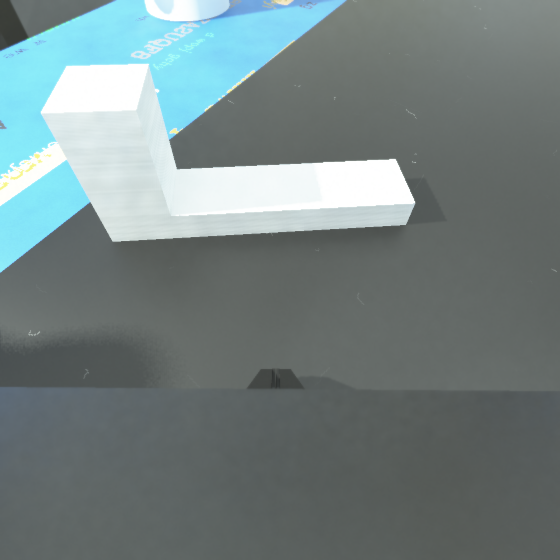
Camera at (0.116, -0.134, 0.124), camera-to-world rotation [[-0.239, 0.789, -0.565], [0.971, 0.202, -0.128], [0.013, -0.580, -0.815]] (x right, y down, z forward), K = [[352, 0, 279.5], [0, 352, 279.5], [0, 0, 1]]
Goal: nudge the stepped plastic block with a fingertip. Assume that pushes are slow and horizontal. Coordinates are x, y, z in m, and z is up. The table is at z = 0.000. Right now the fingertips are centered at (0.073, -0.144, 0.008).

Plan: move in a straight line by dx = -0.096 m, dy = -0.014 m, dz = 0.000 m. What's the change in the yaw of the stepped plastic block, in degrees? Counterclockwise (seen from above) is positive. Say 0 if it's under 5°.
18
